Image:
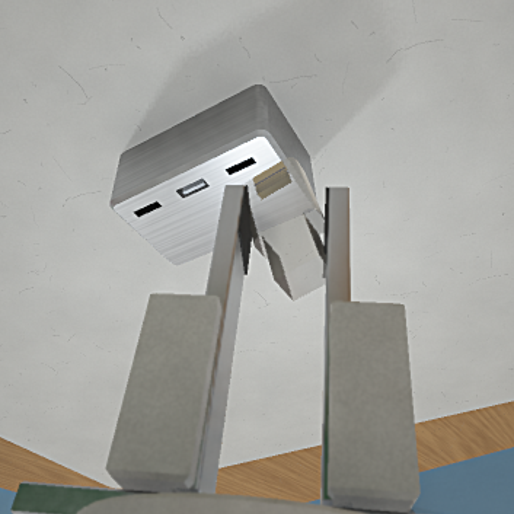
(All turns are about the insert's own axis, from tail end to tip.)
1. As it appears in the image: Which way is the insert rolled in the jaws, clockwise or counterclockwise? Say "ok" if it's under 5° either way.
counterclockwise

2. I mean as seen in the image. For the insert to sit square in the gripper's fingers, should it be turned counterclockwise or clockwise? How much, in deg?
clockwise, 27°

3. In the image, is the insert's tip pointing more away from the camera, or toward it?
away
